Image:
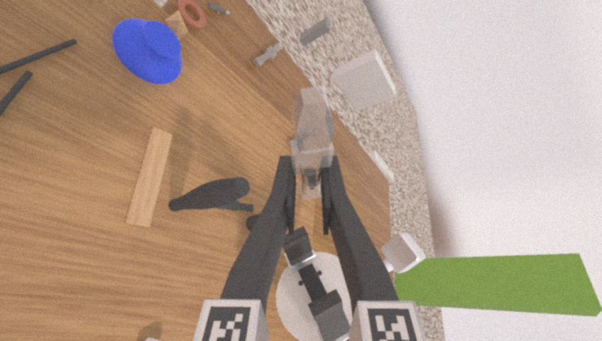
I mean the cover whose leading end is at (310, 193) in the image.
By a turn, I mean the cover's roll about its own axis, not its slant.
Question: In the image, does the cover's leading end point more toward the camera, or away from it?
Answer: Away
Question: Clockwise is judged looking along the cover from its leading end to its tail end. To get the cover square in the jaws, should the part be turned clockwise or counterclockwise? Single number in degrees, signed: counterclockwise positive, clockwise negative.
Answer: 10
